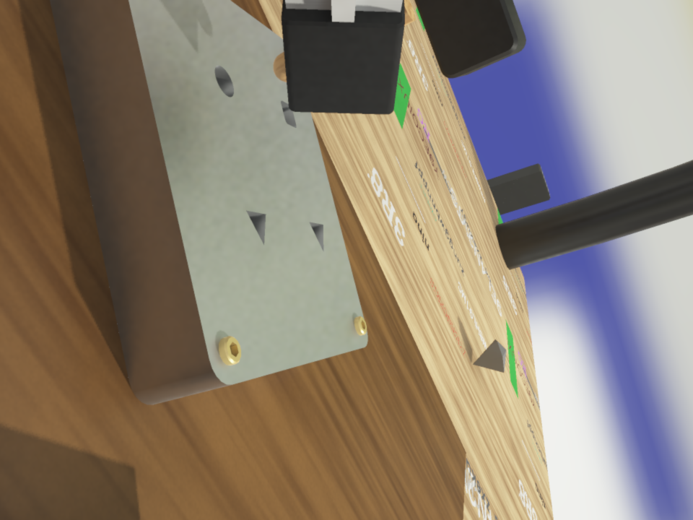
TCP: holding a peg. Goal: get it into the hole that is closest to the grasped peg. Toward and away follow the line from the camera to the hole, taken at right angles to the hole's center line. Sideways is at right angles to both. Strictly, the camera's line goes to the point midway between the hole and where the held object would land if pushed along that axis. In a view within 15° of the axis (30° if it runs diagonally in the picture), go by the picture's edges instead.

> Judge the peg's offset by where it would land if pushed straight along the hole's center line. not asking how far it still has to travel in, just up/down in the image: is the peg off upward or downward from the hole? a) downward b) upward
a

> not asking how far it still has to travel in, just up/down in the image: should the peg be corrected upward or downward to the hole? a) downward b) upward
b

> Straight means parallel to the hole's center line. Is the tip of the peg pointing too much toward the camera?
No

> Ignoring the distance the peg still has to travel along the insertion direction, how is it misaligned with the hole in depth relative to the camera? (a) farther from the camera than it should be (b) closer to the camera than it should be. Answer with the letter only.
a

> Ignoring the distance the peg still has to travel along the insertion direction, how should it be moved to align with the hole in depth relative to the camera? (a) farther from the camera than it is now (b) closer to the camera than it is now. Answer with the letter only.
b

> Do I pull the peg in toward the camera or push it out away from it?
Pull it in toward the camera, 2 mm.

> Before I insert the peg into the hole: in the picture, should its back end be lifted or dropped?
Dropped
